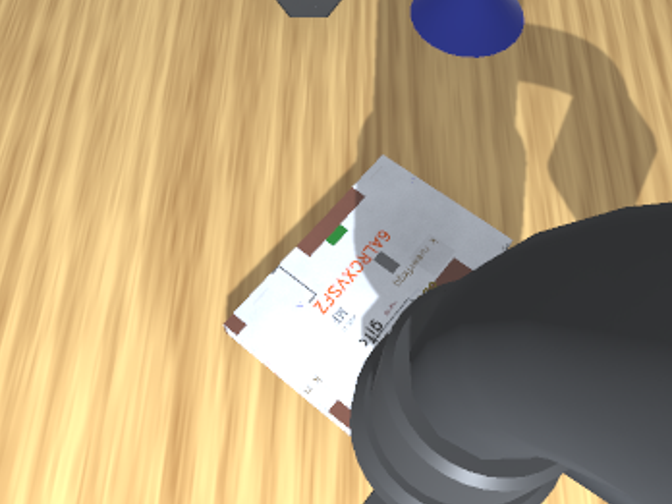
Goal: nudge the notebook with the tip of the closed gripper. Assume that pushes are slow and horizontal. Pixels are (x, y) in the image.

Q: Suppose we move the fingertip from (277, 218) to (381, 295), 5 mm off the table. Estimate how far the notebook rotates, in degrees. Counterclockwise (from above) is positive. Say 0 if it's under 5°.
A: 0
